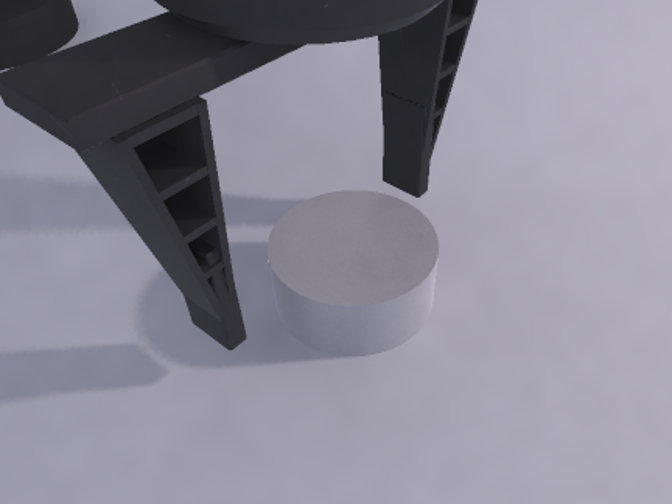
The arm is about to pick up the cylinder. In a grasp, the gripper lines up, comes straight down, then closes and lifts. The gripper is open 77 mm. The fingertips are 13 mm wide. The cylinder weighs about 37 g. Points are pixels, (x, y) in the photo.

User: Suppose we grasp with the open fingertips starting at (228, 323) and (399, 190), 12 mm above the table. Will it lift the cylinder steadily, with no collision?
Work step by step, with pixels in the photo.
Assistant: Way in: clear.
The fingers overlap it by 10 mm from their tips.
Width at the pads: 47 mm
Once gripped, the pads press on it about 10° from head-on.
Weight: about 37 g
Center of mass: (354, 268), 12 mm horizontally from the middle of where it's gripped
The pads can hold that.
Answer: Yes.
